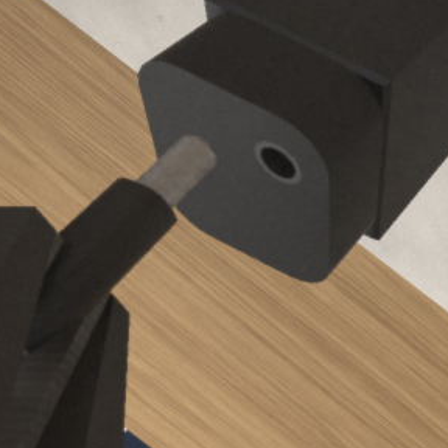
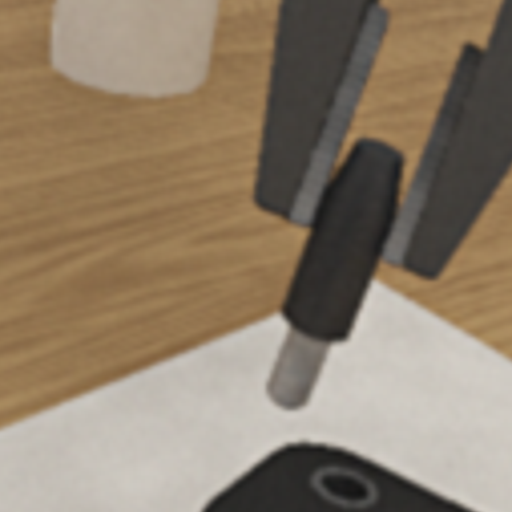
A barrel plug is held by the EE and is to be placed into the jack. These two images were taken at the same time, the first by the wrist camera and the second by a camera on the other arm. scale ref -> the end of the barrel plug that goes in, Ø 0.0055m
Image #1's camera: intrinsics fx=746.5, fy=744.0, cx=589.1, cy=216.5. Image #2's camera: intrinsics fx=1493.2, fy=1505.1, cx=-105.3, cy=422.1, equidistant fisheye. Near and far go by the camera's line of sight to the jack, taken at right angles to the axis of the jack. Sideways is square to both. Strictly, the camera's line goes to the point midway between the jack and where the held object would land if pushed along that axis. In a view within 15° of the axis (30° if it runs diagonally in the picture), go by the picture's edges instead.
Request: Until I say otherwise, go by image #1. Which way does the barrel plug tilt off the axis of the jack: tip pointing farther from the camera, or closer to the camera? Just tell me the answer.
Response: Closer
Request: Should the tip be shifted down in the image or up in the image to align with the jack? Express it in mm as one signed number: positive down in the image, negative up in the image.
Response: 8.6
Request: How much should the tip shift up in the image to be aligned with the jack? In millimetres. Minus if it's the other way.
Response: -8.6
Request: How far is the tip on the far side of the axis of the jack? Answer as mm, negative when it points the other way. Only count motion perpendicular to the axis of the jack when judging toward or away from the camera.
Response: -5.4
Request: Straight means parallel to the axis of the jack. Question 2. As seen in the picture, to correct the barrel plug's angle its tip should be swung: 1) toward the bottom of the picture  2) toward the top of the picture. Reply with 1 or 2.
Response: 1
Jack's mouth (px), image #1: (278, 162)
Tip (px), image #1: (203, 146)
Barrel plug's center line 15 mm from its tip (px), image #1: (124, 224)
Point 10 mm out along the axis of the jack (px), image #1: (234, 203)
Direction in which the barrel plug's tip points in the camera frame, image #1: [0.37, -0.72, 0.59]
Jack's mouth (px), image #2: (344, 487)
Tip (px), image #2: (284, 401)
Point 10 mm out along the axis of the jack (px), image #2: (366, 416)
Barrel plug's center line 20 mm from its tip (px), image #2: (341, 254)
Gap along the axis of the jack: 9.5 mm
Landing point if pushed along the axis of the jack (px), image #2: (265, 468)
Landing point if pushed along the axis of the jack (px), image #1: (248, 108)
